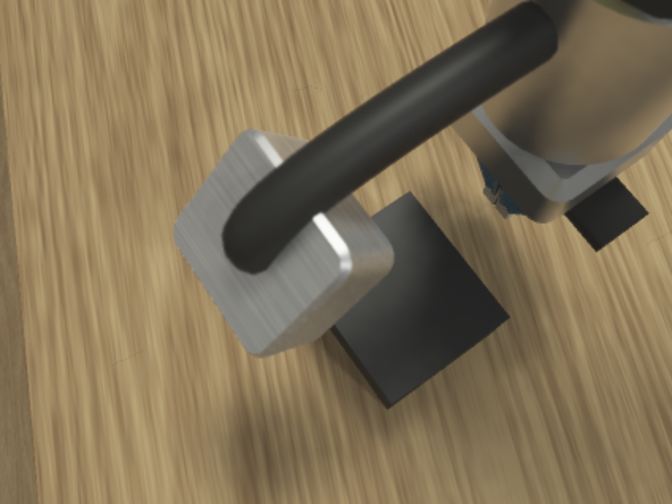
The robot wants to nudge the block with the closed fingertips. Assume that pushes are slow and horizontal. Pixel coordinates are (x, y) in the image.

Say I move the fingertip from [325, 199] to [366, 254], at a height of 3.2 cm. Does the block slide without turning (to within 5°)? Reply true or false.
true
